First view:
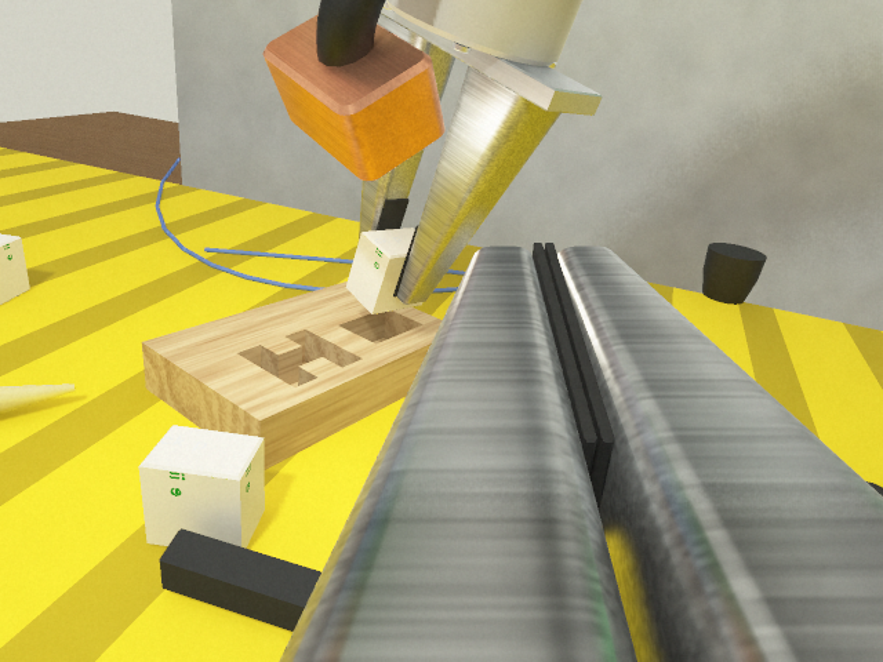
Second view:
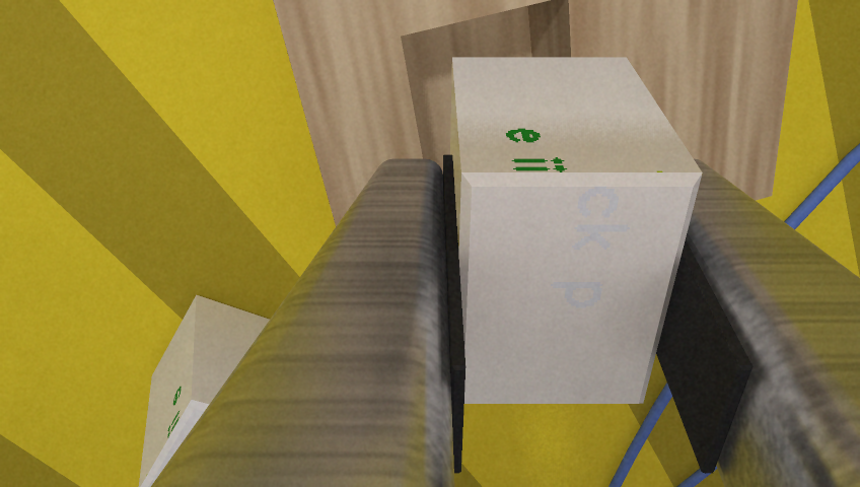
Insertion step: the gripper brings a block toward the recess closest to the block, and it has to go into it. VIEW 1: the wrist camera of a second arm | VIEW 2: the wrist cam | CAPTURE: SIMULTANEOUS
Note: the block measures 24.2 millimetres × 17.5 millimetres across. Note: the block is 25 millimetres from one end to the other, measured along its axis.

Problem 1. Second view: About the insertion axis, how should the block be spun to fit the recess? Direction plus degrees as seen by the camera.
CCW 9°

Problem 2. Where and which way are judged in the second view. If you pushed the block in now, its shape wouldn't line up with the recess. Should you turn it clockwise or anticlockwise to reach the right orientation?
Turn it anticlockwise.

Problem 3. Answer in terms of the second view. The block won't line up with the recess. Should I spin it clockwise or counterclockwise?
Spin it 9° counterclockwise.

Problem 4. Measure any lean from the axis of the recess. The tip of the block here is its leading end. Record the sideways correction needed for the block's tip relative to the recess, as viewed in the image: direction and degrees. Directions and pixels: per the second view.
Left, 14°

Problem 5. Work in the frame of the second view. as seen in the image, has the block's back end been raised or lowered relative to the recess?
it's been lowered.

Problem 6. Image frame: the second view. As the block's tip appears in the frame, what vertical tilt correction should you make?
Tip tilted down
